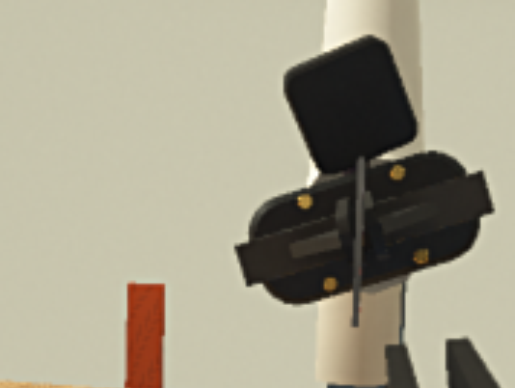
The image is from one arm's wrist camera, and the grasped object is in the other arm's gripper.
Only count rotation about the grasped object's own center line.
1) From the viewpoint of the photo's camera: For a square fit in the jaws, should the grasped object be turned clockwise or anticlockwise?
anticlockwise
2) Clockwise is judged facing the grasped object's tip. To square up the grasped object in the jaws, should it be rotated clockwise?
no
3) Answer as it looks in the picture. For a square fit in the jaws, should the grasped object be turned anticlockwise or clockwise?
anticlockwise
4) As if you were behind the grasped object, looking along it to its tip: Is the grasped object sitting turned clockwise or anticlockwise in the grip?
anticlockwise
